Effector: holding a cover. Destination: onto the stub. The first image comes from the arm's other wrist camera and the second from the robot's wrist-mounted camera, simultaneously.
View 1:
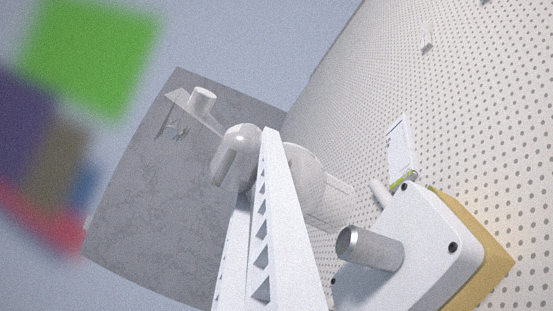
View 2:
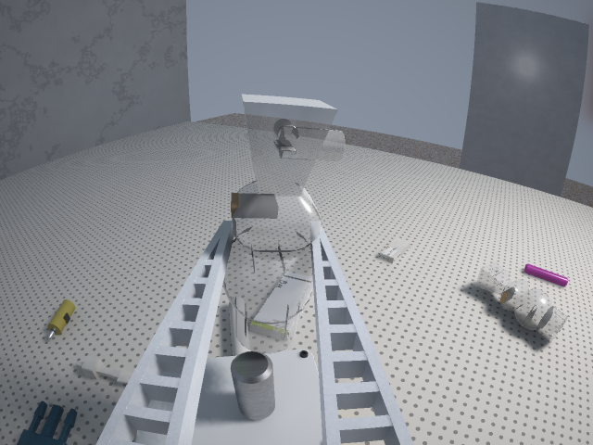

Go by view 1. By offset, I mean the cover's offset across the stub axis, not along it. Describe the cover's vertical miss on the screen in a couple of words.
Too far up

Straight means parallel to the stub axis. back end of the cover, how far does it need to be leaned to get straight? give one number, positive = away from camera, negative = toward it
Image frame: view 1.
+2.9°

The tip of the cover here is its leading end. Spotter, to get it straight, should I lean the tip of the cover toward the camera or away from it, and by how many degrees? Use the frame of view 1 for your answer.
Toward the camera, 2.9°

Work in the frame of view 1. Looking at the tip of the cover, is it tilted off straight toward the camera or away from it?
Away

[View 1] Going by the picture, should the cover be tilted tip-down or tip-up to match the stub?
tip-up

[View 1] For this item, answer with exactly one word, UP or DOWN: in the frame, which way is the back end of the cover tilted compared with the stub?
UP

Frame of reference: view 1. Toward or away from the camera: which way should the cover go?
Toward the camera

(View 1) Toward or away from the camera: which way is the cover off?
Away from the camera
